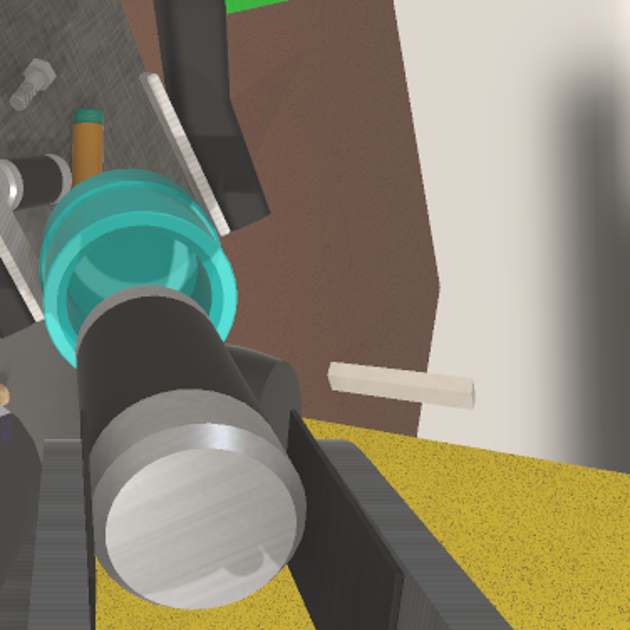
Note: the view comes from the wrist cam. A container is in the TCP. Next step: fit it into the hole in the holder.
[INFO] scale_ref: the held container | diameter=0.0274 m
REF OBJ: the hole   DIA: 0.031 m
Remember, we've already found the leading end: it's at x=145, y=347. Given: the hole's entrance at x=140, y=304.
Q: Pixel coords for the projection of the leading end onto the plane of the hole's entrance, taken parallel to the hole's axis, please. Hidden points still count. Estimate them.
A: x=138, y=321

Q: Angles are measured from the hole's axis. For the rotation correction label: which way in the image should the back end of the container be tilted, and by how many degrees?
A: Left, 2°

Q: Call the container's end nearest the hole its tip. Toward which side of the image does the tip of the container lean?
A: Left

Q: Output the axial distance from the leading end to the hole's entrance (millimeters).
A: 10.9 mm

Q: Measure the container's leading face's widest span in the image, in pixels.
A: 119 px

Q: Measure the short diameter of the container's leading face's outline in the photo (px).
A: 108 px

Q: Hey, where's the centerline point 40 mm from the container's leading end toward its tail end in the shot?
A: x=185, y=480

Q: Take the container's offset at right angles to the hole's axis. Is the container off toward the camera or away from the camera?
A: away from the camera

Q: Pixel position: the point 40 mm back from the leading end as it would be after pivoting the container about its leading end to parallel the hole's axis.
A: x=179, y=490
